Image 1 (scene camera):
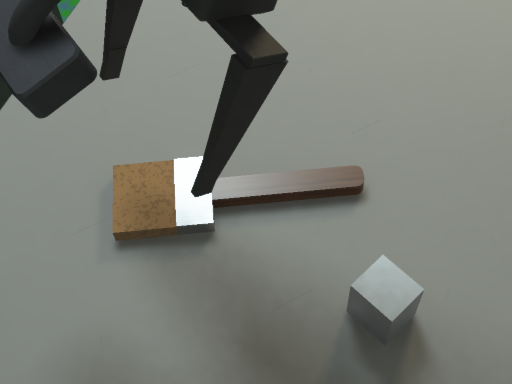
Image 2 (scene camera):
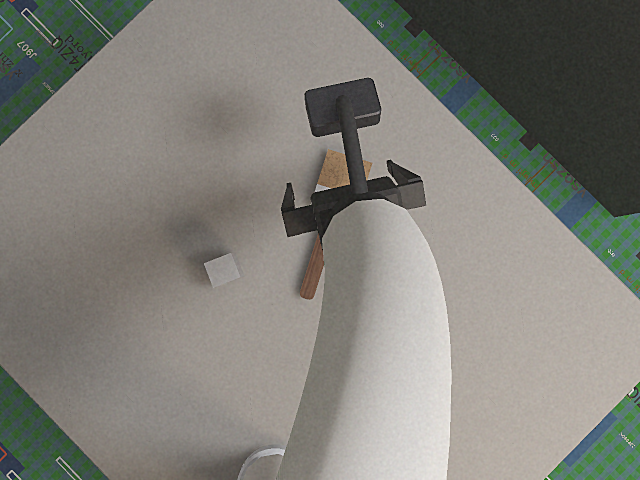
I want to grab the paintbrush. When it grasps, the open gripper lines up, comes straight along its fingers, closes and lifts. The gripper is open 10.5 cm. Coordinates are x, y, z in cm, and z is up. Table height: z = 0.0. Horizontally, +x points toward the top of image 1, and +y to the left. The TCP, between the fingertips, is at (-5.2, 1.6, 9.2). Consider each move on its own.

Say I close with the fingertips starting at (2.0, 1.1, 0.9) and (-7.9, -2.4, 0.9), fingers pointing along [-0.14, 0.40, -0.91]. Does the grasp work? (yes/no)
yes

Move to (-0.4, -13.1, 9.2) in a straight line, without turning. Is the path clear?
Yes
